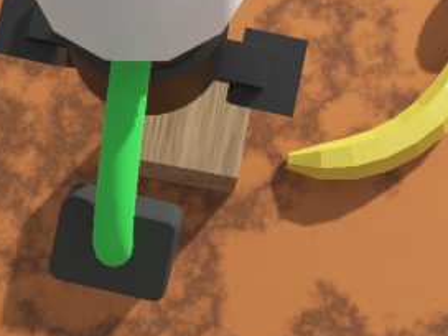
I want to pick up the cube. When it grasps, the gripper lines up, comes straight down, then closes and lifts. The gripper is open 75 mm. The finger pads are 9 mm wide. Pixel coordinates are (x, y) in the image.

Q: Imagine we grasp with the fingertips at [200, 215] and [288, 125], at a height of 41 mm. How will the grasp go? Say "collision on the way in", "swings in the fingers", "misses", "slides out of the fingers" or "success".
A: slides out of the fingers
